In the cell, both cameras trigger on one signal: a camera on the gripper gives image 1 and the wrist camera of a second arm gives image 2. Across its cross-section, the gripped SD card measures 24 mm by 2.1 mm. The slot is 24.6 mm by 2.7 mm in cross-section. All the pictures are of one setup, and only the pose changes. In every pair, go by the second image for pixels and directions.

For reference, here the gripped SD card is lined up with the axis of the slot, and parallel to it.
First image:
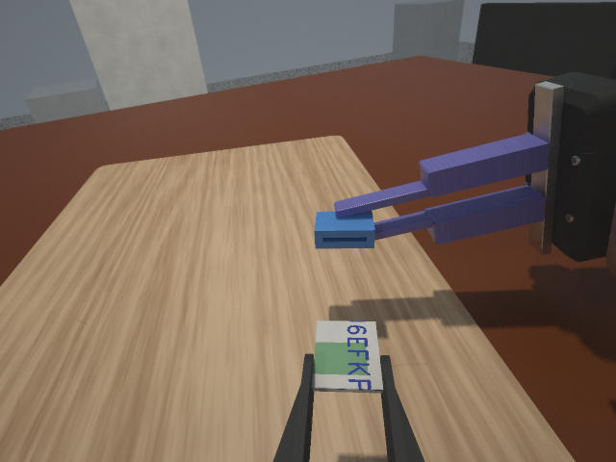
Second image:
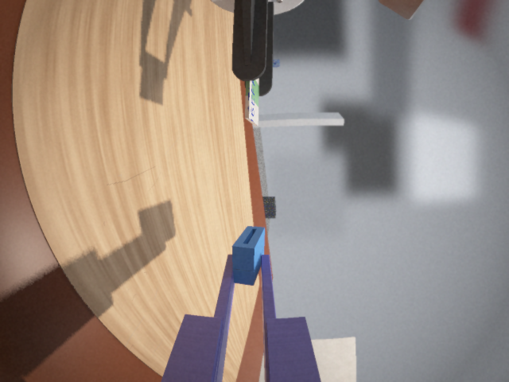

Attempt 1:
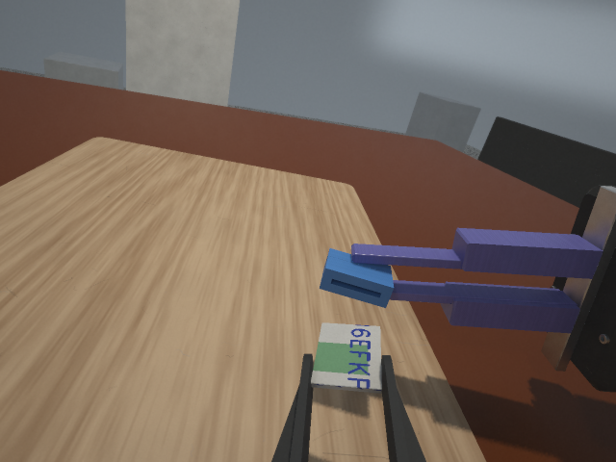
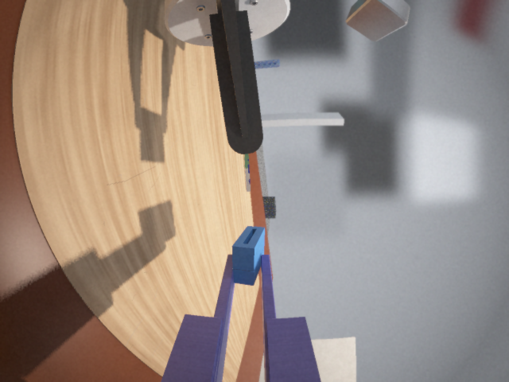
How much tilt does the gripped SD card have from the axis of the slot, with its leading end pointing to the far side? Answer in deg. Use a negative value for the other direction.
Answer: -1
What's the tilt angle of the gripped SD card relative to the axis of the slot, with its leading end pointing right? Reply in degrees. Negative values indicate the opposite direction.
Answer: 4
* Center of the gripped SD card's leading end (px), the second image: (247, 188)

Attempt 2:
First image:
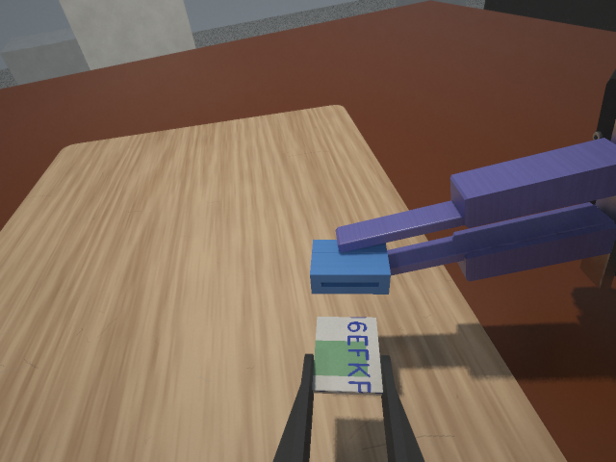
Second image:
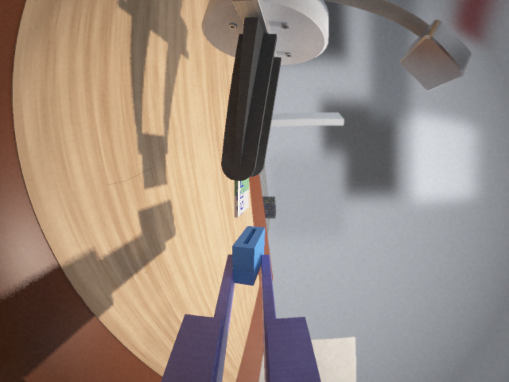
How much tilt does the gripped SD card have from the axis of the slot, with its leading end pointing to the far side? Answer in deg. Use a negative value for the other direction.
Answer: 0
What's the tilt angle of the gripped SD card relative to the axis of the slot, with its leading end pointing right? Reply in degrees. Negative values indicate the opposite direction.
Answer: 0
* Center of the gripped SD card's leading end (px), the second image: (241, 212)

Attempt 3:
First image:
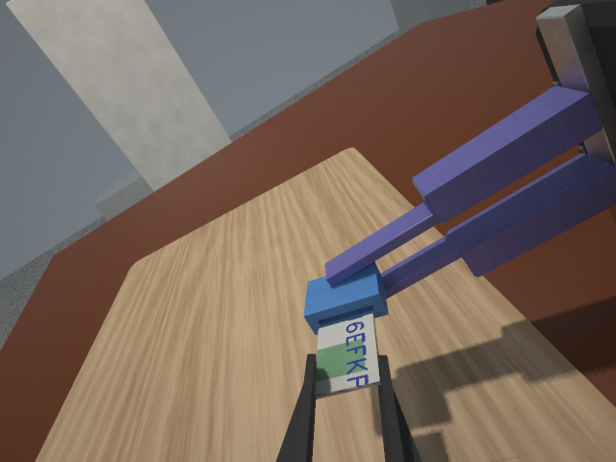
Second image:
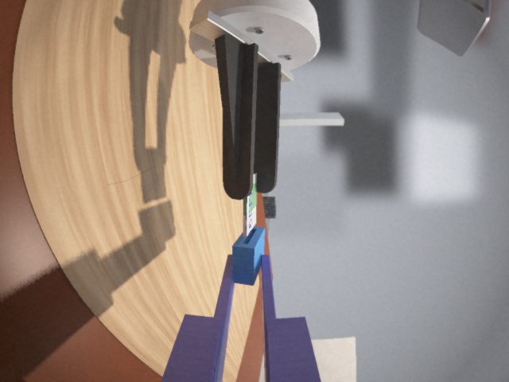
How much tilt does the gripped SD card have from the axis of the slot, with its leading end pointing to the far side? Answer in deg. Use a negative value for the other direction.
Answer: 0
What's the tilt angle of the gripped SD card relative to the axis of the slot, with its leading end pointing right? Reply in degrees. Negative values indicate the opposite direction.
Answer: 0
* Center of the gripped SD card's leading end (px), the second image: (250, 229)

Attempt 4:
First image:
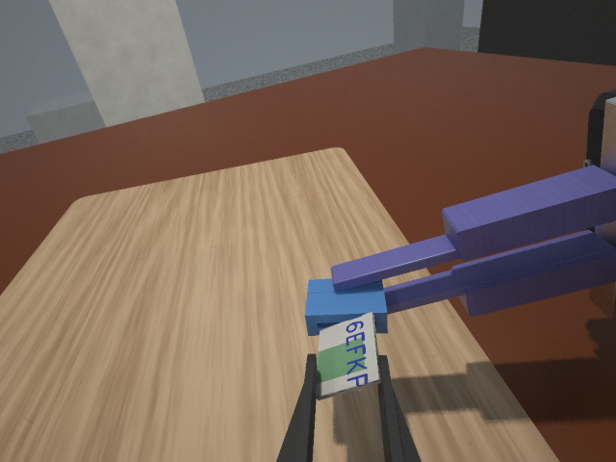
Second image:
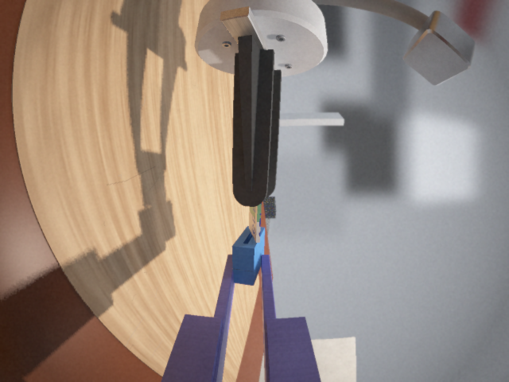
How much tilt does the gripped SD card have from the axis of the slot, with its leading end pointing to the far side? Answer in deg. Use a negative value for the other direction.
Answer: 0
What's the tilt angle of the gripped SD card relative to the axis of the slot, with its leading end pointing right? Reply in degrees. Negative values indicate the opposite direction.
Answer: -1
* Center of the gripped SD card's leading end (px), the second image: (253, 234)
